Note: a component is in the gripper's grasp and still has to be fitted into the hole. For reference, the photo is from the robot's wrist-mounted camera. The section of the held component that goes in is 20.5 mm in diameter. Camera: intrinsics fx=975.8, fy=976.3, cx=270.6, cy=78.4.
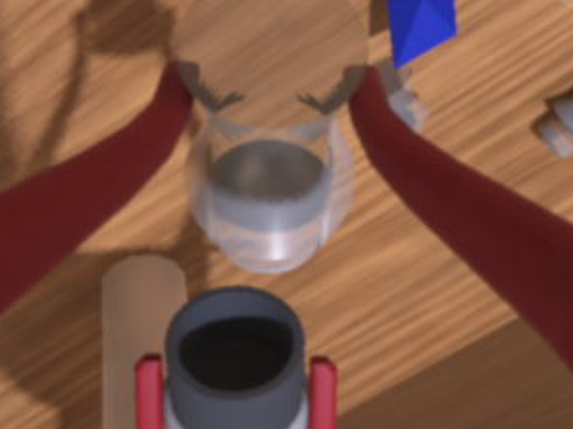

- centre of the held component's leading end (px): [268, 231]
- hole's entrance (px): [234, 339]
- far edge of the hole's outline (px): [235, 293]
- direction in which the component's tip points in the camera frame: [-0.02, 0.75, 0.66]
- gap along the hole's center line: 31.3 mm
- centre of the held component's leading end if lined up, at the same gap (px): [231, 229]
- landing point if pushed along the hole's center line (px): [267, 342]
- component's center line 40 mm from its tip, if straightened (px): [268, 46]
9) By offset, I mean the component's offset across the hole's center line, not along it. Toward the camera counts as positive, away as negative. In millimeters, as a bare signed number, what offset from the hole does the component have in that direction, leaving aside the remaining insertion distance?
0.7
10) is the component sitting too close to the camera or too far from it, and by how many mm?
too close to the camera, 0.7 mm
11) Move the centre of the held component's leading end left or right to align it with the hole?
left
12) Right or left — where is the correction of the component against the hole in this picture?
Left
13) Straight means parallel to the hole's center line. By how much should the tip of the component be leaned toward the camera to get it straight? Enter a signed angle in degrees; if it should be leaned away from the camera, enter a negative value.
3°
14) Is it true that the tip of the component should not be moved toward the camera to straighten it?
No
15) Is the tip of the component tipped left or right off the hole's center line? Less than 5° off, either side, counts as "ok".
ok
